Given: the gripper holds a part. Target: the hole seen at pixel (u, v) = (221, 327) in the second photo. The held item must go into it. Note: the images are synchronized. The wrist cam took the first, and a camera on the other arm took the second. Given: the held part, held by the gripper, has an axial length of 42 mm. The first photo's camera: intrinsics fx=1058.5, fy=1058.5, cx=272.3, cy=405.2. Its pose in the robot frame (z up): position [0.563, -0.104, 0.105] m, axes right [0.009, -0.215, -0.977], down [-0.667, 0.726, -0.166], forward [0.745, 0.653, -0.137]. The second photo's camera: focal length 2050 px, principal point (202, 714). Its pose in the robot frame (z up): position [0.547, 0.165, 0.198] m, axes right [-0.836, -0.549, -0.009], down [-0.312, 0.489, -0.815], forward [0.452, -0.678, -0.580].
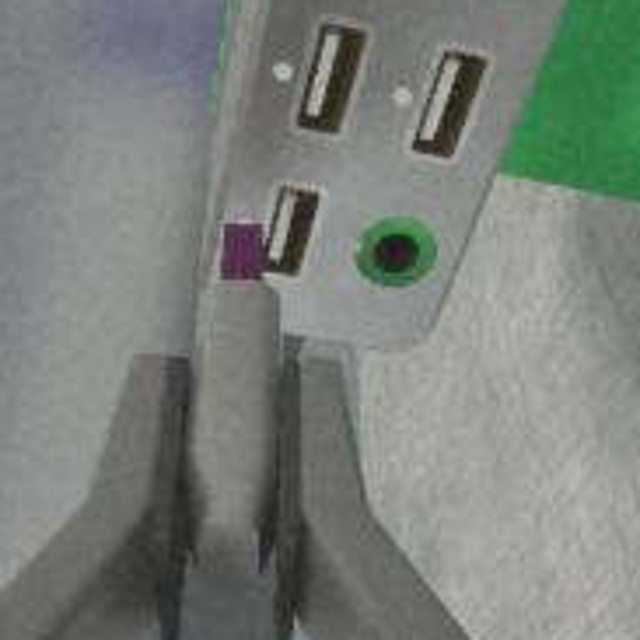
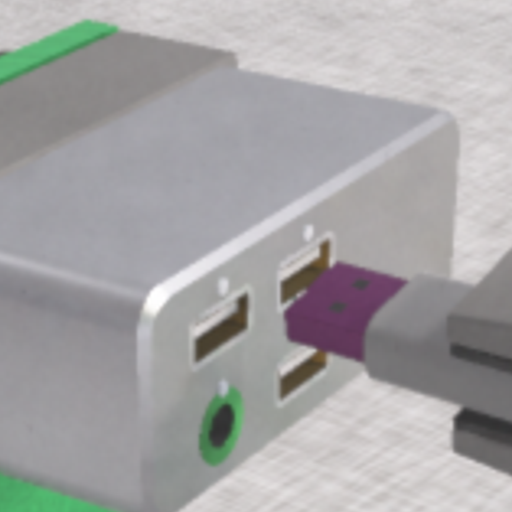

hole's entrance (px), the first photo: (289, 232)
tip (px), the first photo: (244, 266)
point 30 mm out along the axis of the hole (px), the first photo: (290, 390)
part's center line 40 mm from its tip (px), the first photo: (228, 542)
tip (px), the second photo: (311, 300)
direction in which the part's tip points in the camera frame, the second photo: [-0.81, -0.34, 0.48]
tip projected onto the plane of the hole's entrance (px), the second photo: (229, 279)
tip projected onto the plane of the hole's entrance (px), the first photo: (247, 211)
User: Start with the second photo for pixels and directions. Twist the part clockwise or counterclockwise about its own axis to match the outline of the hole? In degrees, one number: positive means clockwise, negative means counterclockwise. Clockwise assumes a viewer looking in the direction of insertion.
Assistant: +11
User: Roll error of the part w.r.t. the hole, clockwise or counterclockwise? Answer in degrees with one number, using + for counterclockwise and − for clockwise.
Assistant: +11
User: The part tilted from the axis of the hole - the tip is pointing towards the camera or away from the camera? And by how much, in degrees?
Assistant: away, 2 deg
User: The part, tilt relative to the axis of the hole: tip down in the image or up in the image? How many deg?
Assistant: up, 1 deg
